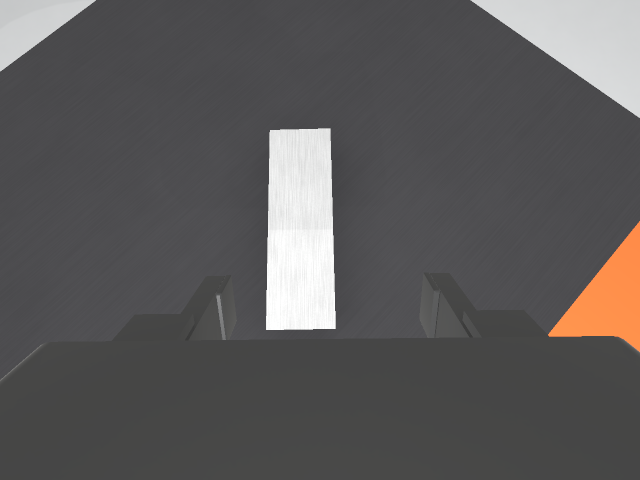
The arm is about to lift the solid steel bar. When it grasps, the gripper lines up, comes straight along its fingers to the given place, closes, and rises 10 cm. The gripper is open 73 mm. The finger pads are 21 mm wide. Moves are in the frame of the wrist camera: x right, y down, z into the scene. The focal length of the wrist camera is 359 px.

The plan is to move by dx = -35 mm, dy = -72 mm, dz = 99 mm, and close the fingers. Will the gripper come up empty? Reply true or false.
true
